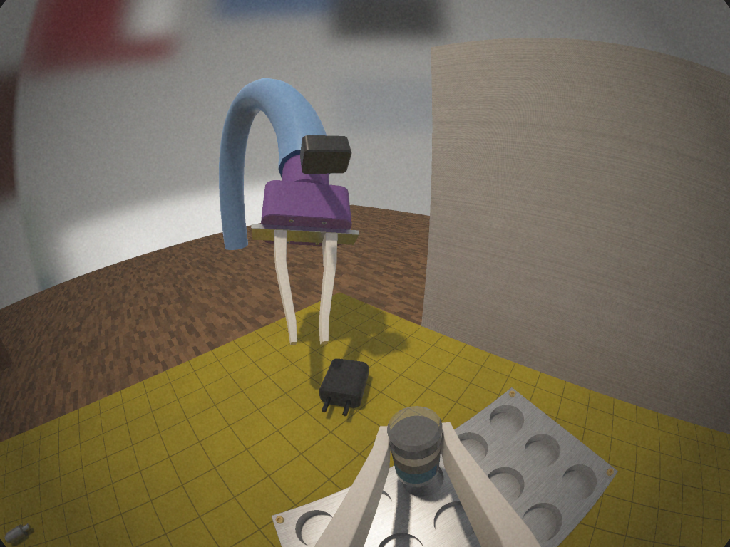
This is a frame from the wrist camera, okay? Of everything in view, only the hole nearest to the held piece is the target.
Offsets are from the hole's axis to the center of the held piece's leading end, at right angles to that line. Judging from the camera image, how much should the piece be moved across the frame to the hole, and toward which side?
3.3 mm toward the right
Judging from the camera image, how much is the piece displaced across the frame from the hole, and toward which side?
3.3 mm toward the left
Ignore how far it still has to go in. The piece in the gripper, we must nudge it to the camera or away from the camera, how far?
To the camera, 1.5 mm.
